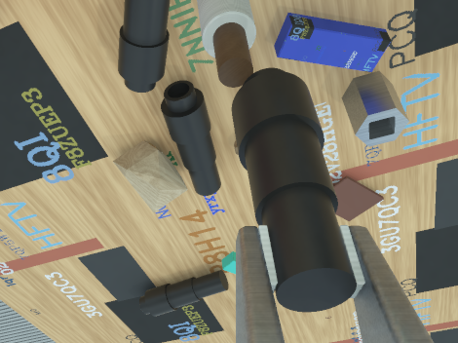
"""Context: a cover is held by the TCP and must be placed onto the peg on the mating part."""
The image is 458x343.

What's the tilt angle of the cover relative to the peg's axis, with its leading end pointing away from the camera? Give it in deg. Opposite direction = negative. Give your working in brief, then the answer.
Leading end at (266, 90)
50 mm back along its center line: (293, 200)
If it were straight, that would be at (294, 208)
The difference has a component of 7.0 px closer to the camera
At about 2.33 px/mm, that's 7.0 / 2.33 = 3.0 mm
Its tail end leans asin(3.0 / 50) = 3° that way, so its leading end points farther from the camera
Answer: 3
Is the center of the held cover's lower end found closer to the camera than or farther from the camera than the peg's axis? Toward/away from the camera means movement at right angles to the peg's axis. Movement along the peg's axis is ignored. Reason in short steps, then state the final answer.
Leading end at (266, 90), peg at (235, 72)
Gap along the axis ≈ 2.0 mm
Pushed straight on, it lands at (265, 86)
Its miss has a component of 21.3 px farther from the camera
Scale that way ≈ 2.51 px/mm
Offset = 21.3 / 2.51 = 8.5 mm
Answer: Farther
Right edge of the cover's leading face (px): (293, 83)
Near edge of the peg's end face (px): (232, 58)
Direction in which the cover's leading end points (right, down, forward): [0.01, -0.77, 0.63]
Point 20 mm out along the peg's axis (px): (243, 114)
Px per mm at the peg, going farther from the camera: 2.6
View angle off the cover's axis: 36°
